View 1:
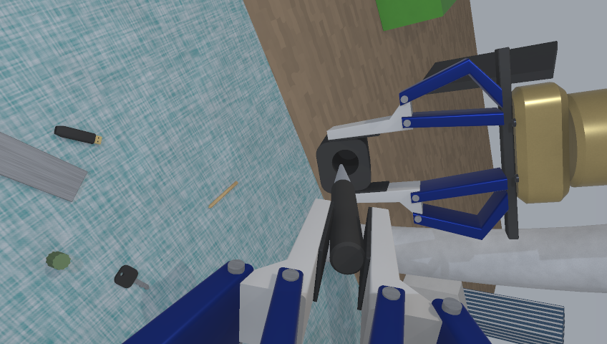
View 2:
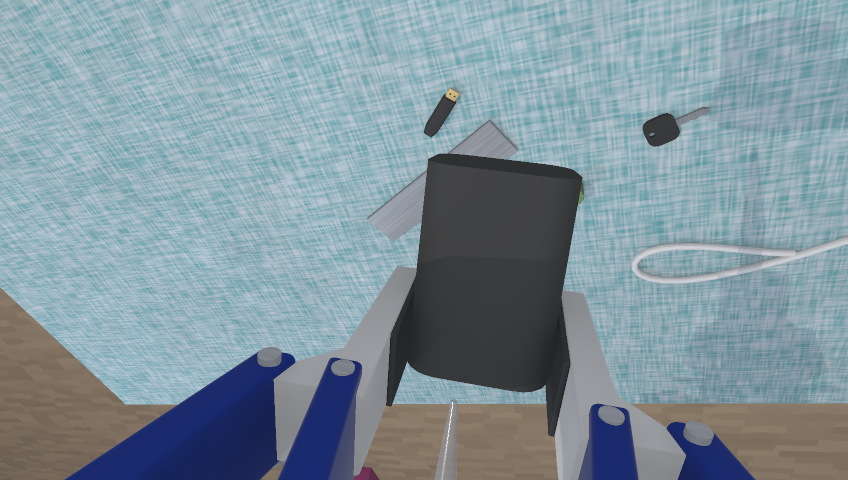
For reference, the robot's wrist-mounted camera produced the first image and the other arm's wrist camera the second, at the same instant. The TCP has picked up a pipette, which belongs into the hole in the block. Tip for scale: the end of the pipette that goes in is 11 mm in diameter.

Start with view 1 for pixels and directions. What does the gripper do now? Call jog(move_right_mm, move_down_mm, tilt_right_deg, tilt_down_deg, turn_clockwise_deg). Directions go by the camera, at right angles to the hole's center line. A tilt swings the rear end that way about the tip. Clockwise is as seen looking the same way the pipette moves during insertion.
jog(1.9, 1.8, -5, -1, 0)
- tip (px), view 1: [341, 165]
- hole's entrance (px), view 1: [345, 162]
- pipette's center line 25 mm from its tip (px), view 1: [341, 176]
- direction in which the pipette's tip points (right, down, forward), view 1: [0.08, -0.27, 0.96]
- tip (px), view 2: [454, 401]
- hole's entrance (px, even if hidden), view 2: [467, 354]
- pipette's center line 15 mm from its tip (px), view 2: [449, 448]
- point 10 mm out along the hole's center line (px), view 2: [463, 386]
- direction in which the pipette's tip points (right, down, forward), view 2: [0.09, -0.98, -0.16]
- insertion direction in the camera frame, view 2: [0.10, -0.96, -0.24]
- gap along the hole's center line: 16 mm
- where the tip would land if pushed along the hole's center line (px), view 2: [460, 351]
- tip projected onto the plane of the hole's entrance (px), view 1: [342, 160]
